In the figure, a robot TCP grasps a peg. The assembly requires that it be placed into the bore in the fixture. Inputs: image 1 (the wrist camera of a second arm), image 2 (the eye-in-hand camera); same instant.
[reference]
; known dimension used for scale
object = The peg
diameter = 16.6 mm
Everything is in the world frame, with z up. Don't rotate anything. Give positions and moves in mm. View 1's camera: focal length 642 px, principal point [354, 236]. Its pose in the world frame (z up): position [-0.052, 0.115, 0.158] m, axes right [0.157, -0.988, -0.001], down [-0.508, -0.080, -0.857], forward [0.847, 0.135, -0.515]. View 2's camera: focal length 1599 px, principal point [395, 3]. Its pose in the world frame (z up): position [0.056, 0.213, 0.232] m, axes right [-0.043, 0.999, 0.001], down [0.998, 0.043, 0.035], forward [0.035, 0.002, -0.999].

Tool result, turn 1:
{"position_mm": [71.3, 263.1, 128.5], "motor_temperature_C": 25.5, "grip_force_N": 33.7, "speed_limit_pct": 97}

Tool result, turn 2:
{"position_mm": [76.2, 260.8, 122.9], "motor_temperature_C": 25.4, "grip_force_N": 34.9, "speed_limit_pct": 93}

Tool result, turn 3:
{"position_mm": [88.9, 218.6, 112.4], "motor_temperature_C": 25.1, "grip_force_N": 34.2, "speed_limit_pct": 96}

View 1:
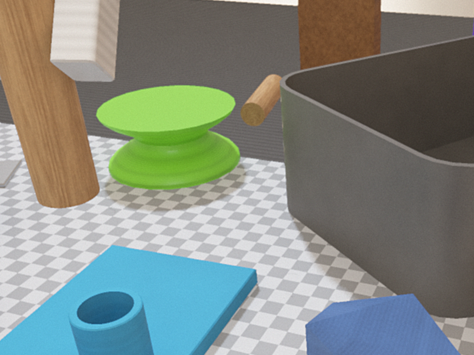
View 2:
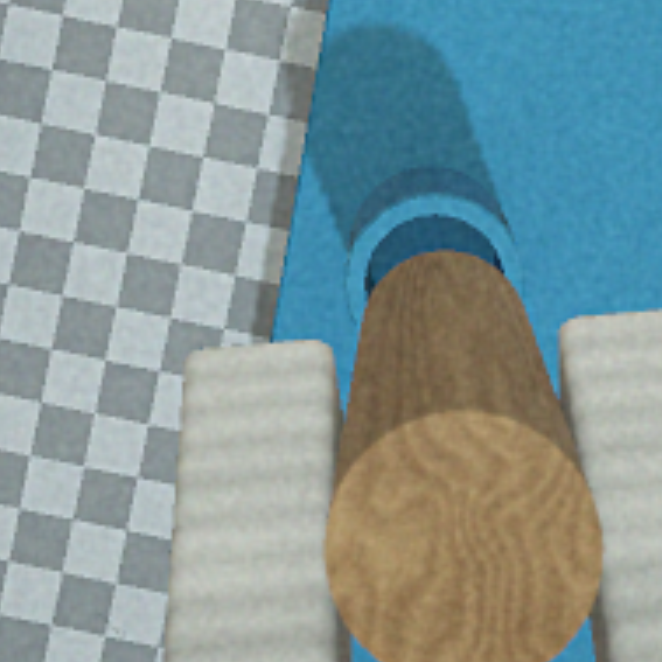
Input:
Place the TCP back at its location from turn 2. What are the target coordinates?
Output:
[76.2, 260.8, 122.9]
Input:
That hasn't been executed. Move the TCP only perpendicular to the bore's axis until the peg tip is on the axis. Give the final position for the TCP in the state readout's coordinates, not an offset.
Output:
[93.0, 218.9, 112.4]
